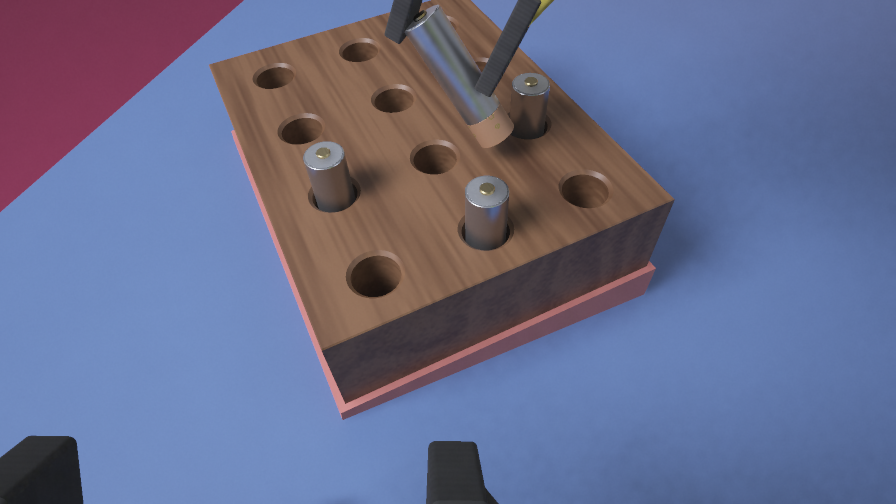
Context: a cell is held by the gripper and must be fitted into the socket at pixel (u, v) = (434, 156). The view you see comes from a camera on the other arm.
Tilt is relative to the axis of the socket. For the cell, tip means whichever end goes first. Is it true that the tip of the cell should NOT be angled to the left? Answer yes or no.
no

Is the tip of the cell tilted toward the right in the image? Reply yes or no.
yes

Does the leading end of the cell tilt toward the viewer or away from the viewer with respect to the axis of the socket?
toward

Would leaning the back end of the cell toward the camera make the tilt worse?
No

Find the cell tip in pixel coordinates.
(497, 135)

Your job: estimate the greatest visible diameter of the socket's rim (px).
43

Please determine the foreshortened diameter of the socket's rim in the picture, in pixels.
30

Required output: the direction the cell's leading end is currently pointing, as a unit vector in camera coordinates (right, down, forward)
[0.55, 0.67, 0.50]

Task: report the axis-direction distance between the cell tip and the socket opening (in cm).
0.96

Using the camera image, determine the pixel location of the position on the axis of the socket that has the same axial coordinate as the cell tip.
(433, 137)

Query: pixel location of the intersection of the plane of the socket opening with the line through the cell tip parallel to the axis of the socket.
(496, 155)
